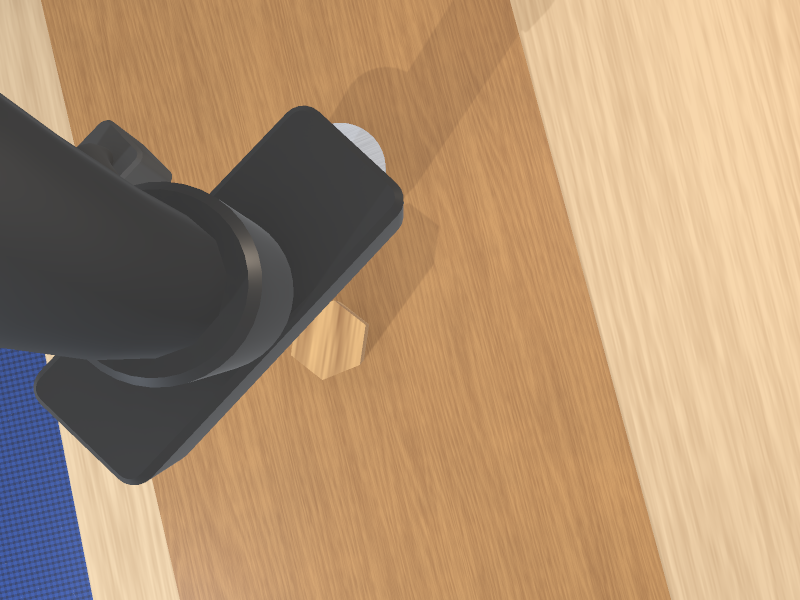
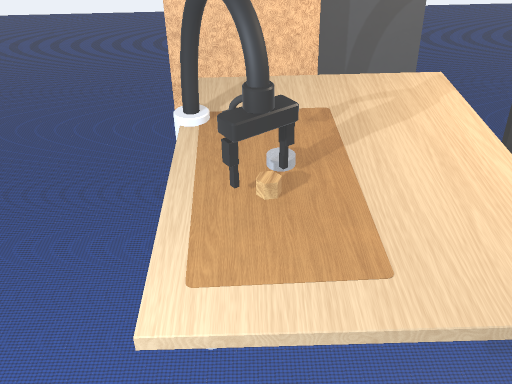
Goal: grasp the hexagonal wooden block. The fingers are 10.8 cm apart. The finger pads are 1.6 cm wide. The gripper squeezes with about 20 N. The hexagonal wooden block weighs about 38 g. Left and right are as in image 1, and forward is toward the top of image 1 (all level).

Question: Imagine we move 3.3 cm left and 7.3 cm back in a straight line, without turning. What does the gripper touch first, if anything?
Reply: The hexagonal wooden block
